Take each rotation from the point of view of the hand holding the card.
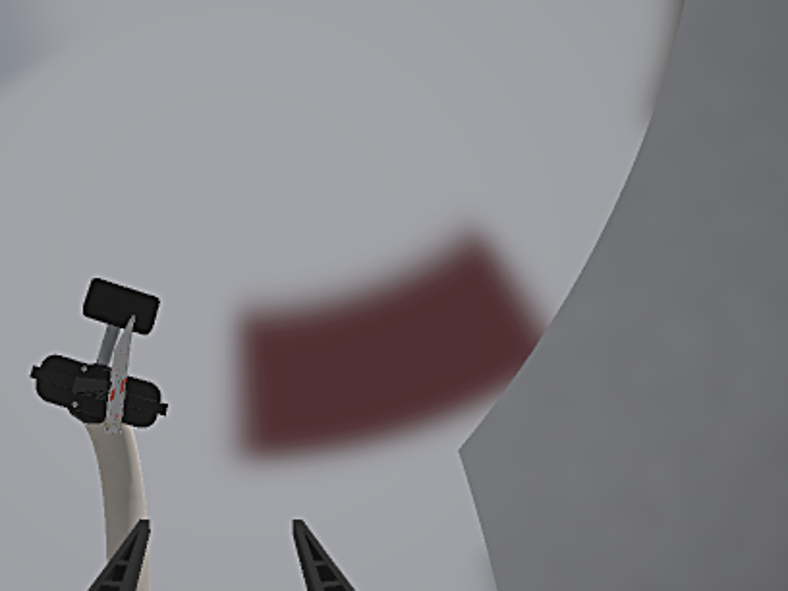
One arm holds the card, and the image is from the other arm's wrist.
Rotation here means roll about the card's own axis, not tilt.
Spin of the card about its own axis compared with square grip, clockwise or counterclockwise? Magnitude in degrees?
clockwise, 7 deg
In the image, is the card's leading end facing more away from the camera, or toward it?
toward
